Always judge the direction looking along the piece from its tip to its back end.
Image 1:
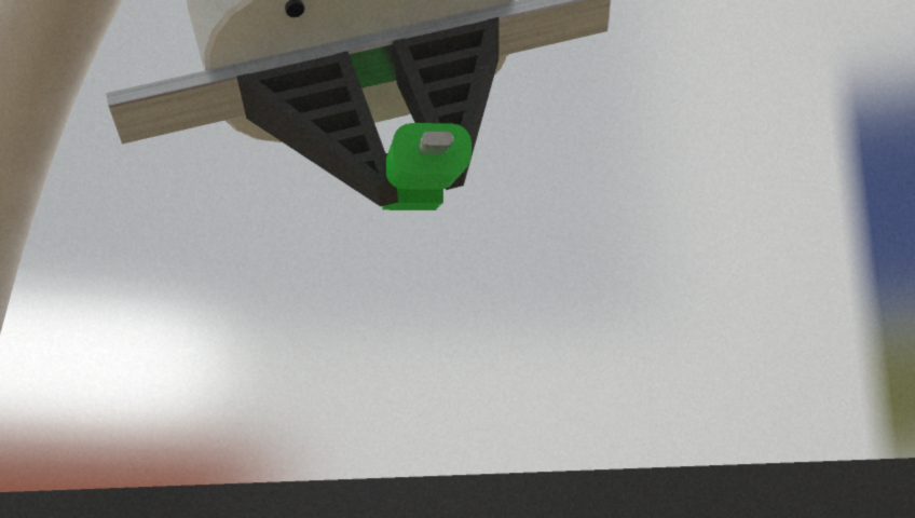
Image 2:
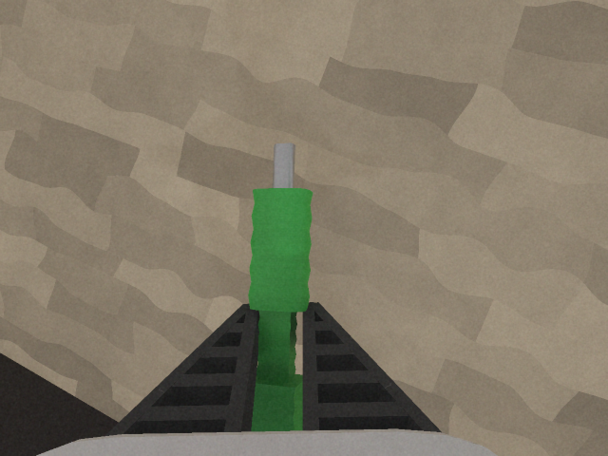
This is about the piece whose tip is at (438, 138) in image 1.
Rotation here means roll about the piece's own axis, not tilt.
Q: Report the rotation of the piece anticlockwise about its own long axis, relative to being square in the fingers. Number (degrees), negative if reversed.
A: -15.1
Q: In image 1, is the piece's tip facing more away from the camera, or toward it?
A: toward
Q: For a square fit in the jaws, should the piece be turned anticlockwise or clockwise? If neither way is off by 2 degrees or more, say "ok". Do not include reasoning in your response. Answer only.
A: anticlockwise
